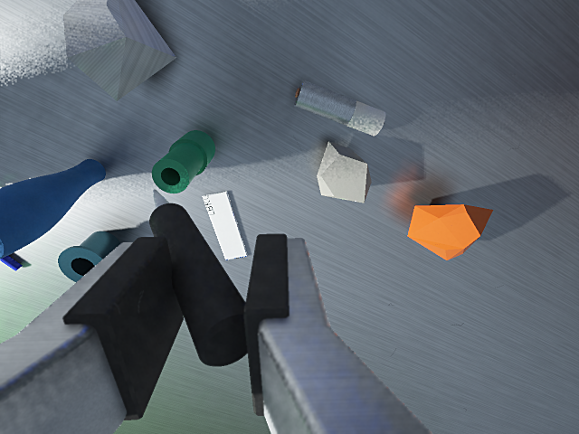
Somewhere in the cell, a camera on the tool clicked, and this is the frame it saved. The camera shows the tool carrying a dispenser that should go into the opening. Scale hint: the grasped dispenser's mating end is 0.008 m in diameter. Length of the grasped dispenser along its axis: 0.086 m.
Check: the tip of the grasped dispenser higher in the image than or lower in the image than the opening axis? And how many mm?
0.2 mm higher
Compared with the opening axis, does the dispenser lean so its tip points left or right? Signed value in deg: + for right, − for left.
-30
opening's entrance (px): (170, 176)
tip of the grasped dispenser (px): (154, 191)
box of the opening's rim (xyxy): [160, 167, 180, 185]
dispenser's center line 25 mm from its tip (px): (167, 215)
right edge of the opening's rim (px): (180, 176)
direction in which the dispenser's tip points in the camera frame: [-0.52, -0.41, 0.76]
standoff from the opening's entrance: 17.3 mm
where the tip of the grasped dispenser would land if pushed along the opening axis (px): (169, 176)
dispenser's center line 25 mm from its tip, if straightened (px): (126, 220)
